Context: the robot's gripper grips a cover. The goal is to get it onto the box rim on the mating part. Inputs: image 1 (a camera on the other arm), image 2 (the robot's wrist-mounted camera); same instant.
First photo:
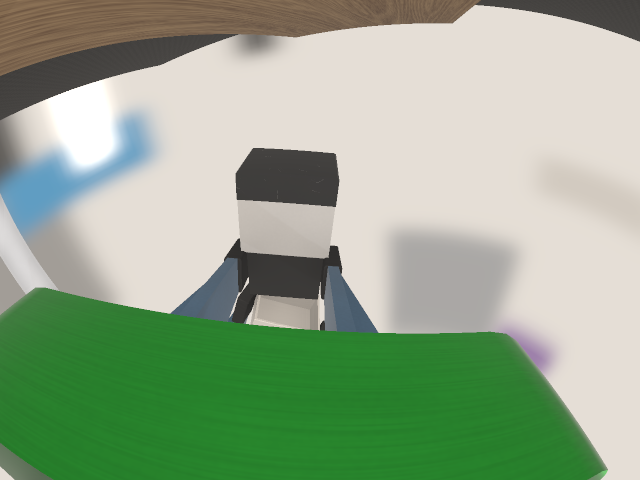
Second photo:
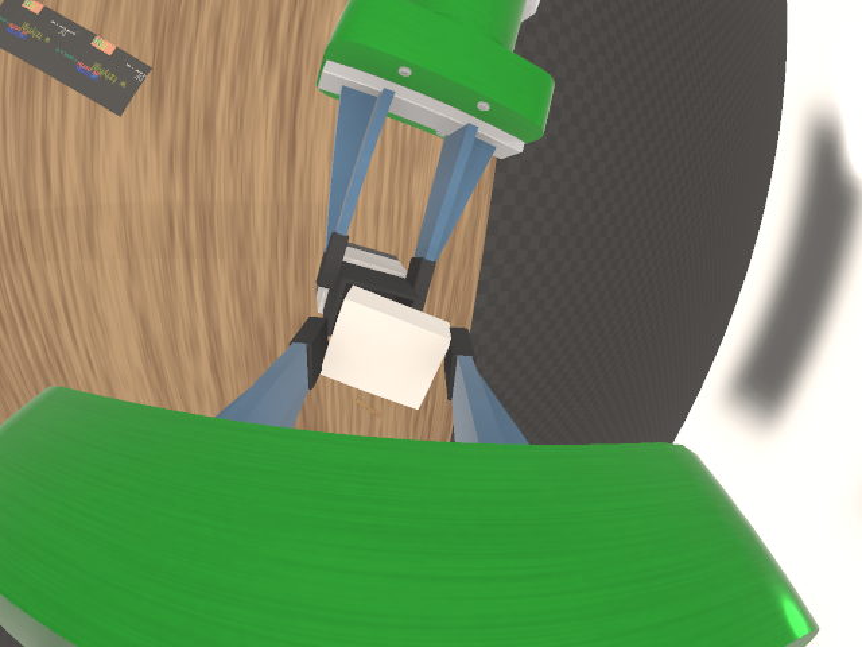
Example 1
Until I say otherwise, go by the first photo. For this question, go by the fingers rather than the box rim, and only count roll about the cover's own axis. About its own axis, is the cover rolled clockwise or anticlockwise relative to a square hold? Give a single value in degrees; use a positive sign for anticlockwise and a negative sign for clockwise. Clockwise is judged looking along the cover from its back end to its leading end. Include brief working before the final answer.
Across its leading end, its midline runs from [257, 298] to [319, 313]
Square in the fingers, that would run from [260, 291] to [318, 321]
So it's rolled about 18° clockwise
Answer: -18

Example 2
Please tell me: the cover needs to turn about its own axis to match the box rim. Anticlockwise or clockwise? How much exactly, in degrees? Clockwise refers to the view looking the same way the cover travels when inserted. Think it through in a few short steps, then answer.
Across its leading end, its midline runs from [257, 298] to [319, 313]
Matched to the box rim, that would run from [258, 297] to [319, 314]
So it's rolled about 2° clockwise
Answer: 2° anticlockwise

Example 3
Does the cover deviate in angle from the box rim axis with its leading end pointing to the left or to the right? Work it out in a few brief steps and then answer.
Leading end at [289, 306]
10 mm back along its center line: [283, 317]
If it were straight, that would be at [289, 318]
The difference has a component of 5.1 px to the left
At about 1.86 px/mm, that's 5.1 / 1.86 = 2.7 mm
Its back end leans asin(2.7 / 10) = 16° that way, so its leading end points to the right
Answer: right

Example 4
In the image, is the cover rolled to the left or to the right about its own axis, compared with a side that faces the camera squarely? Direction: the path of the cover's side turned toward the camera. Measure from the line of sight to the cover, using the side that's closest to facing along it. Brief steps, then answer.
Across its leading end, its midline runs from [257, 298] to [319, 313]
Square to the camera, that would run from [260, 292] to [318, 320]
So it's rolled about 17° to the right
Answer: right

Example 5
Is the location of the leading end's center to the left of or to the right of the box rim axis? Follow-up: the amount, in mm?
1.9 mm right

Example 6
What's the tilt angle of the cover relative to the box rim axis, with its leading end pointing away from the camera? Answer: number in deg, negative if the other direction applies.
-3

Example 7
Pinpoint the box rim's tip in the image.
[286, 279]

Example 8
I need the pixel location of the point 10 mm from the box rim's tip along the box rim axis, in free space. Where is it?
[285, 294]

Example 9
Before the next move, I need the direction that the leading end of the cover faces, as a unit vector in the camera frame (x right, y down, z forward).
[0.36, -0.73, -0.58]

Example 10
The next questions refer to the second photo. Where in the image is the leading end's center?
[387, 338]

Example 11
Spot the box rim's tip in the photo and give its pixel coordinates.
[372, 316]

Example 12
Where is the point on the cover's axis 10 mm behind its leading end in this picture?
[384, 351]

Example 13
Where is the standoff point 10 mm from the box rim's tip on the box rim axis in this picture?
[377, 327]

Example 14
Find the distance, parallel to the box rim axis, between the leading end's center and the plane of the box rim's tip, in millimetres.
18.6 mm

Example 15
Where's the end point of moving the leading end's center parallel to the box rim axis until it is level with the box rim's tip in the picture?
[377, 316]

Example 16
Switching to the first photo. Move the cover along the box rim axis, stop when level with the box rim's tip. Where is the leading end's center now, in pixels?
[290, 280]
